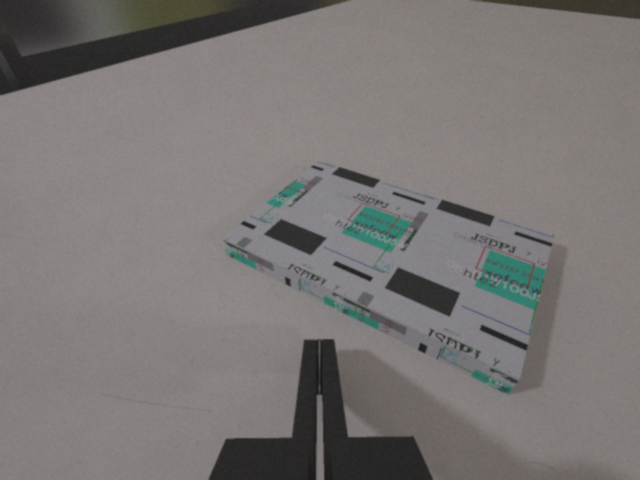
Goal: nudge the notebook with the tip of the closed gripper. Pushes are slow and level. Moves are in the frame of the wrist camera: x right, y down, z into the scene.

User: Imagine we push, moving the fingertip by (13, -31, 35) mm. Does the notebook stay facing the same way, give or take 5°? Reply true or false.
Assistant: false
